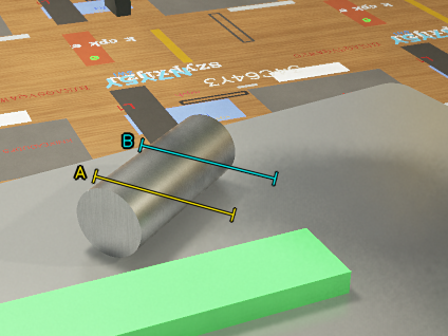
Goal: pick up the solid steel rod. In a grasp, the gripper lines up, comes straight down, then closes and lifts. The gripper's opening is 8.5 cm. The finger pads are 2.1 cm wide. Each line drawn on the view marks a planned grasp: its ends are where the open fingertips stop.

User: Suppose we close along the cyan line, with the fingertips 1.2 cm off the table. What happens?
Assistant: It swings in the fingers, since they grip too far from its center of mass.
